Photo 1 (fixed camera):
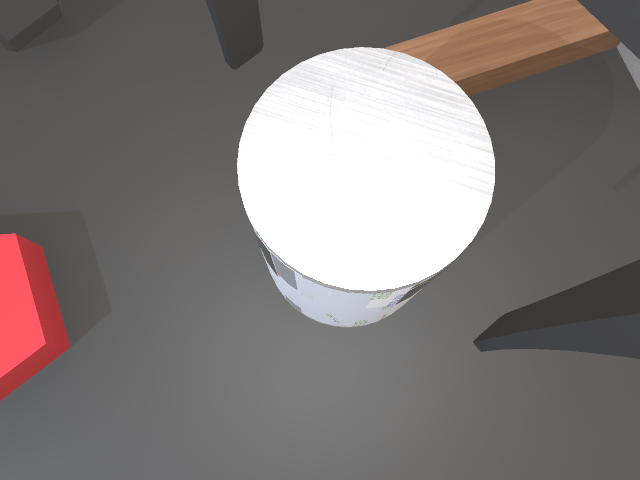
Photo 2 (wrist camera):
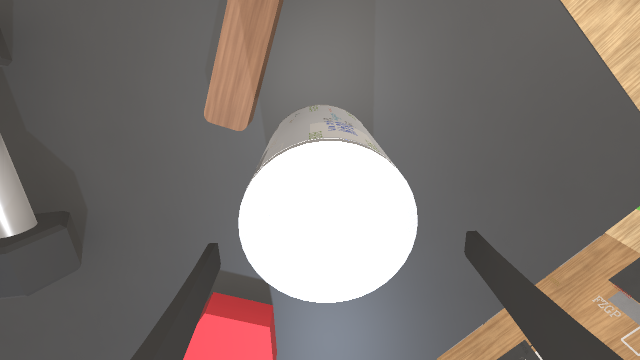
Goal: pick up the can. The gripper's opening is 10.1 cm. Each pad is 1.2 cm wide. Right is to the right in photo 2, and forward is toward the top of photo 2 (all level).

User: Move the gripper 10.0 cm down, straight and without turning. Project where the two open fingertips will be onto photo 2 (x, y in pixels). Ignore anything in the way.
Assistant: (255, 175) and (404, 169)

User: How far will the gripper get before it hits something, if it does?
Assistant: All the way

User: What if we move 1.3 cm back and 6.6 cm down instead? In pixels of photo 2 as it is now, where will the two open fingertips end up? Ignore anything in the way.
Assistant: (248, 215) and (416, 207)
